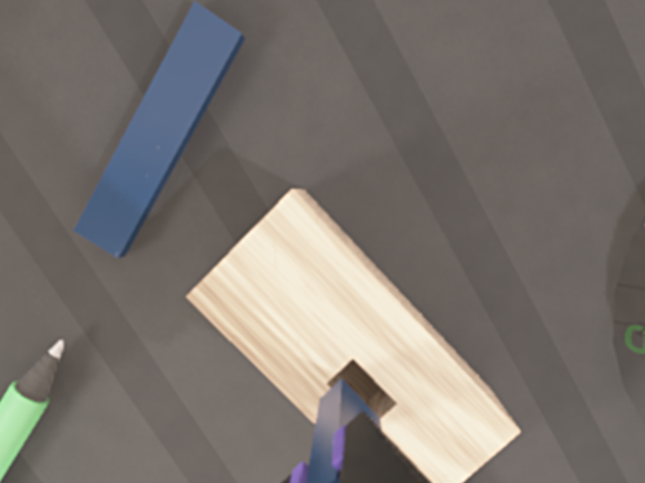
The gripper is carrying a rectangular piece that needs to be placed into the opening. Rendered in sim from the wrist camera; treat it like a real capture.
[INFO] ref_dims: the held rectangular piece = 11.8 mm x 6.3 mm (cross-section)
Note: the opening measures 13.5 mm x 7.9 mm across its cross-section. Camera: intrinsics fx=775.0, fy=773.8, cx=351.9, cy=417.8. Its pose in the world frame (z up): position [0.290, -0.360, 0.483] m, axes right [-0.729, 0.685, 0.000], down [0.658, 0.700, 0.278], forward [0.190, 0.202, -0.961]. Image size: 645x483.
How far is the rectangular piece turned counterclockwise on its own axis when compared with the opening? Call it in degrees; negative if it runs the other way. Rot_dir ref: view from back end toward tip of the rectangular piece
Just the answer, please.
-1
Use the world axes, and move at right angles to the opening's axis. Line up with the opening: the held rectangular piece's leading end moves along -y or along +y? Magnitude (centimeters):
0.0 cm
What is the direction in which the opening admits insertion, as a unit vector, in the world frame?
[0.00, 0.00, -1.00]
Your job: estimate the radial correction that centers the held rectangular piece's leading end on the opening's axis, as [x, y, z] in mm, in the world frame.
[-3.5, -0.2, 0.0]
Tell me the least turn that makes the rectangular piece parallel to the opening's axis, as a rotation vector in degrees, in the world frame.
[0, 0, 0]
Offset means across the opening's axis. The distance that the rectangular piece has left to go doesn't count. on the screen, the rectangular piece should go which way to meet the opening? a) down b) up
b
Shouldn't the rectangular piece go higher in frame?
Yes
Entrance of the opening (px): (361, 393)
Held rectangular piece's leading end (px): (350, 409)
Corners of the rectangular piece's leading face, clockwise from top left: (319, 398), (341, 378), (380, 419), (358, 438)
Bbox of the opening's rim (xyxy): [325, 357, 397, 428]
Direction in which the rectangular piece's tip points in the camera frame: [0.00, -0.28, 0.96]
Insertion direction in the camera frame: [0.00, -0.28, 0.96]
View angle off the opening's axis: 14°
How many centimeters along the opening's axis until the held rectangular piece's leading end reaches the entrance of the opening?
Hard to tell from nearly end-on: about 0 to 0.7 cm. A look from the side would help.
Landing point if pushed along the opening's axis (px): (350, 405)
